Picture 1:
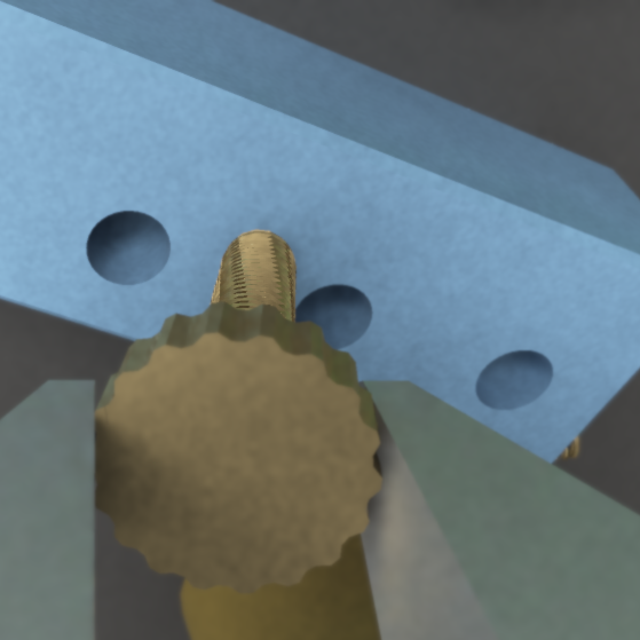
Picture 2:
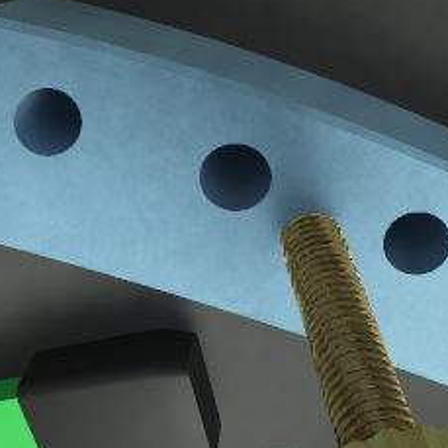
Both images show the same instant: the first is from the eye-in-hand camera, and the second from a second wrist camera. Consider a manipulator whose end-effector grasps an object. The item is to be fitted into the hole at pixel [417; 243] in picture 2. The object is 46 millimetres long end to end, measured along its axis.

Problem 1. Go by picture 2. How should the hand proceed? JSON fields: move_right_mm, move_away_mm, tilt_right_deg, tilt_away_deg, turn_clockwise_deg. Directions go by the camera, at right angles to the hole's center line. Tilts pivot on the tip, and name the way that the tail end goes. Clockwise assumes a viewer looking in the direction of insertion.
{"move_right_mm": 13.3, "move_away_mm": 4.2, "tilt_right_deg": -7, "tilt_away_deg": -16, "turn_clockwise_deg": 0}
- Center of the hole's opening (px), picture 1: (128, 248)
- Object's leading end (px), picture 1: (258, 265)
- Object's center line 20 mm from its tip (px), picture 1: (249, 330)
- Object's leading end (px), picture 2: (310, 236)
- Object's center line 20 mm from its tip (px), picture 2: (345, 341)
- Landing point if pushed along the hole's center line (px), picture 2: (310, 233)
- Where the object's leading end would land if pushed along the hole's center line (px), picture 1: (257, 259)
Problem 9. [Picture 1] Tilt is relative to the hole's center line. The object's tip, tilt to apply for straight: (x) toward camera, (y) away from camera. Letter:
x
